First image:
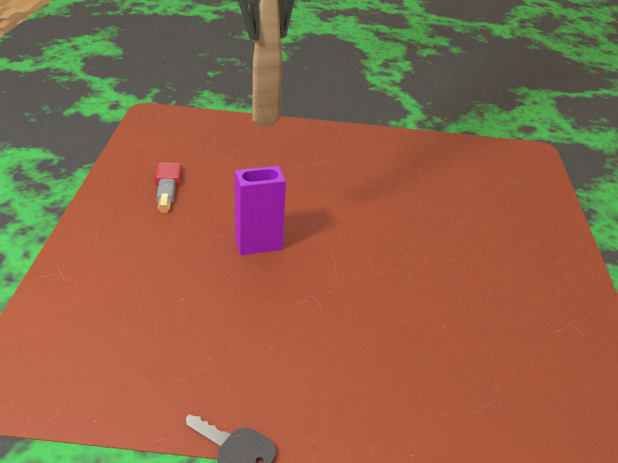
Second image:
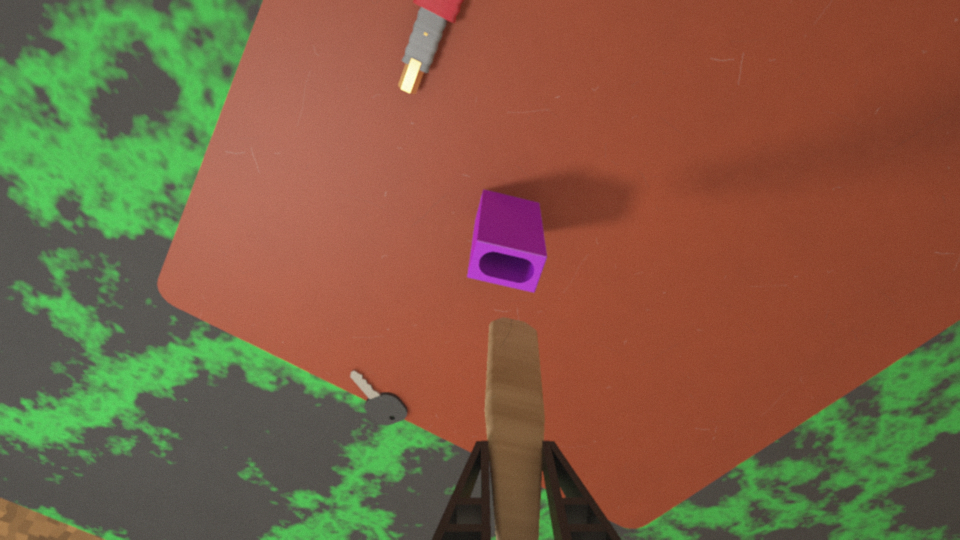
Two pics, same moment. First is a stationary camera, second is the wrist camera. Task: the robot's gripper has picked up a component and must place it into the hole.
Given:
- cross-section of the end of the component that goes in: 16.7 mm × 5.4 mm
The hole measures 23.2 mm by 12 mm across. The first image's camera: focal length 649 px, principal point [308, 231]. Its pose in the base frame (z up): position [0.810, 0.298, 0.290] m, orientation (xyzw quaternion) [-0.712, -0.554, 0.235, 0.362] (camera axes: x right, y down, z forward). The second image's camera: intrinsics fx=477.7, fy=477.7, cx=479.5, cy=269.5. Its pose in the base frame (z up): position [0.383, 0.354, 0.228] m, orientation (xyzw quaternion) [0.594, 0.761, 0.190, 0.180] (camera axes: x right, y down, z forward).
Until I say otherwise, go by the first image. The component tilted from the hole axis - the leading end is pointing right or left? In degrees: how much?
0.0°
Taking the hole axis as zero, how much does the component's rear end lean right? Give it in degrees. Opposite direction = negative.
0.0
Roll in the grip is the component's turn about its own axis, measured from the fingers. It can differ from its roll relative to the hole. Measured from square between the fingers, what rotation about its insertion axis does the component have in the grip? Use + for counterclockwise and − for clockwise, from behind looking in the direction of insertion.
-13.3°
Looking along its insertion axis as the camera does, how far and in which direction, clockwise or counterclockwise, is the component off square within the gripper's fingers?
It's 13.3° clockwise off square in the fingers.
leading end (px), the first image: [265, 124]
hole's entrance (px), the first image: [260, 175]
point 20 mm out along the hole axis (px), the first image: [261, 148]
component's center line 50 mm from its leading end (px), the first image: [268, 44]
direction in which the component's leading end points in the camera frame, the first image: [-0.07, 0.78, 0.62]
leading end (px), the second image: [513, 323]
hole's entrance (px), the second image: [506, 267]
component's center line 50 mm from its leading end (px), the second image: [515, 440]
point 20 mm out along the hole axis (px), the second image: [506, 294]
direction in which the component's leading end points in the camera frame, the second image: [0.05, -0.50, 0.86]
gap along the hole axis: 36.5 mm
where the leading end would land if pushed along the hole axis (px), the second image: [512, 270]
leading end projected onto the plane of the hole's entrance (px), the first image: [264, 175]
